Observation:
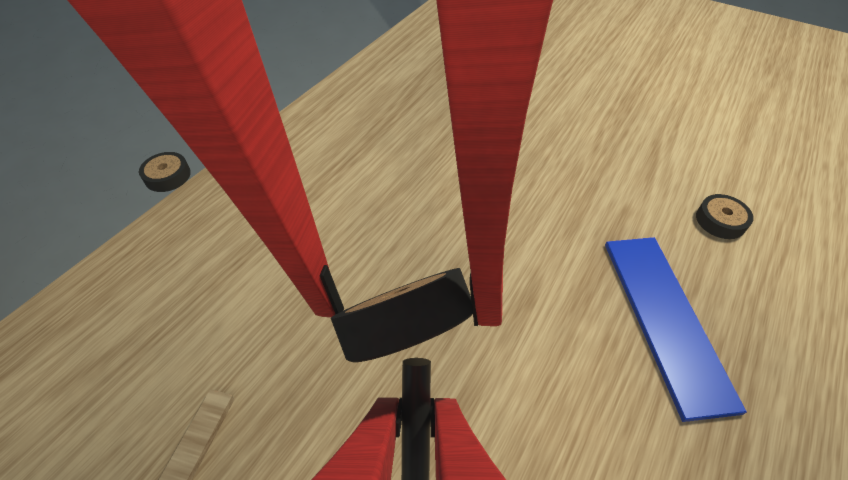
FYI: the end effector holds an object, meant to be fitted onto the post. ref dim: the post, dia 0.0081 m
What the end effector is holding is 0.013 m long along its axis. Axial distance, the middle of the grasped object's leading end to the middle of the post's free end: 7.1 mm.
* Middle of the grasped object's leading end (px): [411, 334]
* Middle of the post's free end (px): [416, 361]
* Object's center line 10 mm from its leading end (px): [399, 301]
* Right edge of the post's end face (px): [430, 361]
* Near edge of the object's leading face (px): [409, 348]
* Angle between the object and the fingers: 45.2°
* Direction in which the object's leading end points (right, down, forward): [0.35, 0.93, -0.02]
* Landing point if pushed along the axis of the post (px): [411, 359]
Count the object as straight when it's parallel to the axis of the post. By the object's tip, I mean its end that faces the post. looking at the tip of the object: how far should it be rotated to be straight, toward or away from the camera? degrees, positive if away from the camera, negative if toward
+3.8°
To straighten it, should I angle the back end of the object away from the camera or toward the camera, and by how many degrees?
Toward the camera, 3.8 degrees
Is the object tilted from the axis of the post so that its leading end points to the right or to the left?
Right
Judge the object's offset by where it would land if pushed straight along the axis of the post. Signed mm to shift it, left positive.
-1 mm
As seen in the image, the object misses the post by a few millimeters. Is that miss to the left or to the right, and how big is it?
To the left, 1 mm
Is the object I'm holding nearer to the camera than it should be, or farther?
It's farther than it should be.
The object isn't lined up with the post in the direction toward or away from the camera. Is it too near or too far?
Too far
